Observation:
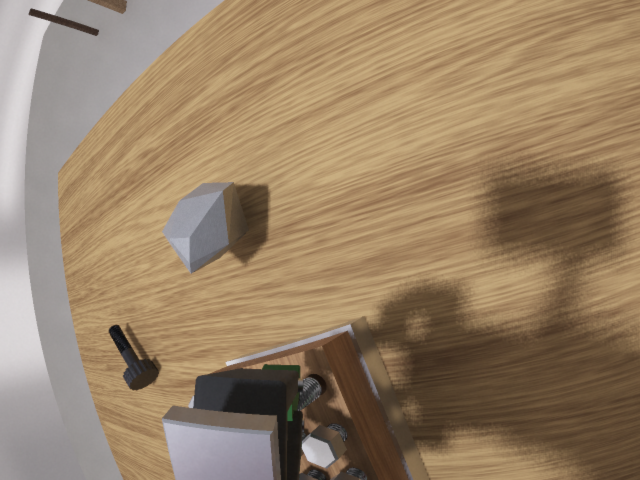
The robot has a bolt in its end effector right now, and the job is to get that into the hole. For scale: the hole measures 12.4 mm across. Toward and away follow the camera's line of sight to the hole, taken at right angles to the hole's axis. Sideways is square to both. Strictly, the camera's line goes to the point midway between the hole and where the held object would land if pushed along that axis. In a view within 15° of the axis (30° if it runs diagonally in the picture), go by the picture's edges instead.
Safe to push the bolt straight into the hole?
Yes. It's lined up and straight, so push it straight in.
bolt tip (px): (312, 387)
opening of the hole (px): (316, 384)
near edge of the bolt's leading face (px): (319, 382)
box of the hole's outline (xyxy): [305, 373, 326, 395]
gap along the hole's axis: 3.8 mm
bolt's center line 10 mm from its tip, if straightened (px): (301, 395)
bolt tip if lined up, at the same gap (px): (312, 387)
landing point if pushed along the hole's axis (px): (315, 384)
